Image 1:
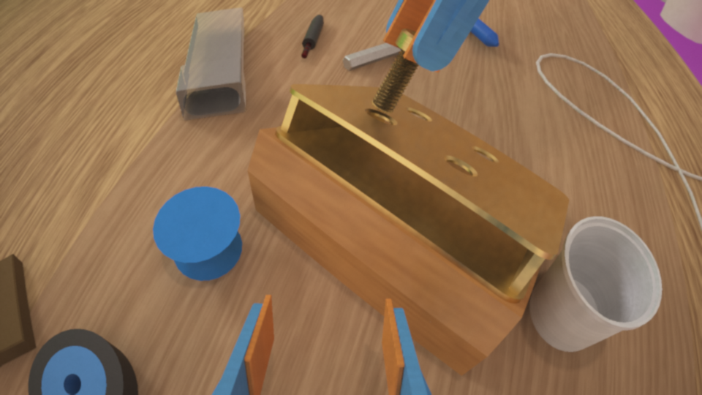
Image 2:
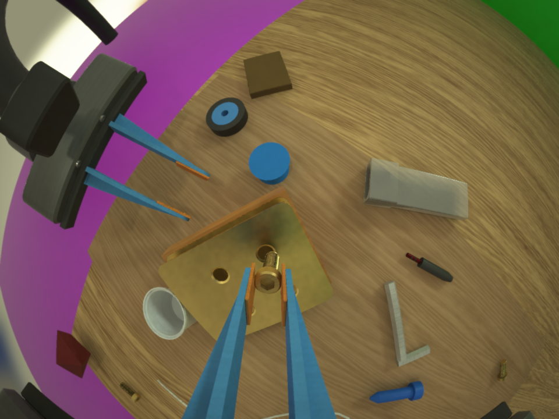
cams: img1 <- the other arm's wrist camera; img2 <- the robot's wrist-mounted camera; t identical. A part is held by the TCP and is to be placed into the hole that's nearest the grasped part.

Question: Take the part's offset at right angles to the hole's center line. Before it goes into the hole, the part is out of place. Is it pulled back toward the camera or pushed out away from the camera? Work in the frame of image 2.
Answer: Pushed out
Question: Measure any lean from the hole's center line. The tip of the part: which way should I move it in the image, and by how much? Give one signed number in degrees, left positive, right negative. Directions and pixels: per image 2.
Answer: 8°
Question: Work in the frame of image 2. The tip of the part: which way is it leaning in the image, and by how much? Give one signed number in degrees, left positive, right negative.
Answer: -8°
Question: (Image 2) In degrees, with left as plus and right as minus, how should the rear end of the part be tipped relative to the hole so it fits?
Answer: -8°
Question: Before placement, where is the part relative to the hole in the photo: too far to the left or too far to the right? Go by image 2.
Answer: It's too far to the right.
